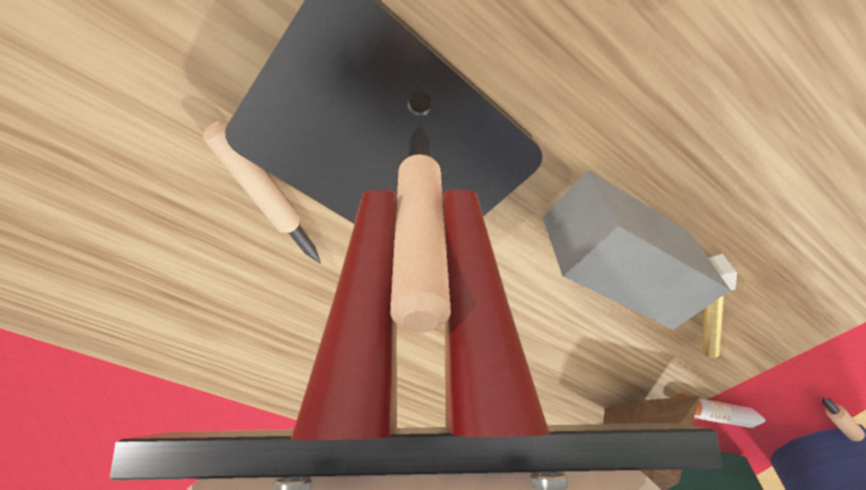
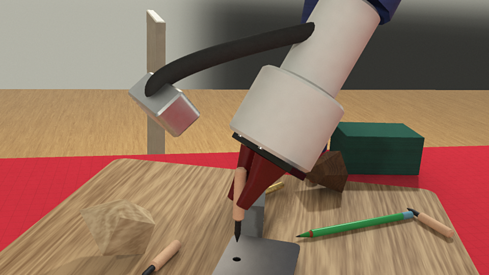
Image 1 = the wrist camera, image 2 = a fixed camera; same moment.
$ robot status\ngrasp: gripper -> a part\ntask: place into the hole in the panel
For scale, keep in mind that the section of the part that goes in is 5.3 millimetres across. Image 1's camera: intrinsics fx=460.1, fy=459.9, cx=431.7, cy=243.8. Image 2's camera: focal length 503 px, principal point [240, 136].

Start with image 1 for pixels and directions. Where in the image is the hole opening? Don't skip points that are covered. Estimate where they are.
[419, 104]
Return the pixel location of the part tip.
[419, 127]
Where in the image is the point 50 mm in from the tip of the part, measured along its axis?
[420, 253]
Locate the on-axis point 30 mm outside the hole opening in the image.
[420, 155]
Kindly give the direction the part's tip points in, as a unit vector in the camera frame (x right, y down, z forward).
[-0.02, -0.65, 0.76]
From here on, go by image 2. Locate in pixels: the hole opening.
[236, 259]
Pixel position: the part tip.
[237, 242]
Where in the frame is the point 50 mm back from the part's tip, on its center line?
[239, 186]
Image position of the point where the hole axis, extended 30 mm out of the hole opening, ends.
[238, 227]
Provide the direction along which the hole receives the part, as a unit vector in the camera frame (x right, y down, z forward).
[-0.05, 0.96, 0.29]
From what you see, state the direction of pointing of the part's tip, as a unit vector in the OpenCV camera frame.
[-0.05, 0.96, 0.29]
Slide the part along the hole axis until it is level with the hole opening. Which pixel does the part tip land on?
[236, 259]
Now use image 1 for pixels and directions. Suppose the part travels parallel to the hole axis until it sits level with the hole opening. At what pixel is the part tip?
[419, 101]
